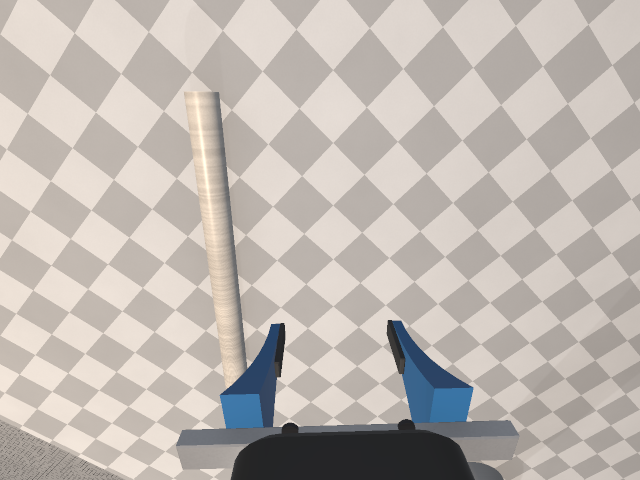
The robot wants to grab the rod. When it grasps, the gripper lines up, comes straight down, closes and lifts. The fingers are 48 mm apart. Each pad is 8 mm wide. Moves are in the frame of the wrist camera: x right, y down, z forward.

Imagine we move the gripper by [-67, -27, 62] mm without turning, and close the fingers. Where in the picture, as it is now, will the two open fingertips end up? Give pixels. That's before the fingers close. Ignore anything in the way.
[193, 262] and [266, 260]

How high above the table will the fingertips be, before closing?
5 mm

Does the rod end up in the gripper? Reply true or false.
true

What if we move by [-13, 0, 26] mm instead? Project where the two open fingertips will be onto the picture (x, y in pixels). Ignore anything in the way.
[266, 316] and [353, 314]

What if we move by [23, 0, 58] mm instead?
[330, 304] and [403, 302]

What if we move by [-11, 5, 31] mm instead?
[272, 323] and [356, 321]

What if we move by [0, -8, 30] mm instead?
[291, 299] and [375, 297]

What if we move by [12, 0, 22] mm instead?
[312, 318] and [401, 316]

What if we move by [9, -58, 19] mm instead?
[305, 209] and [395, 207]

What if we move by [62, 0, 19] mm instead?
[406, 319] and [497, 317]
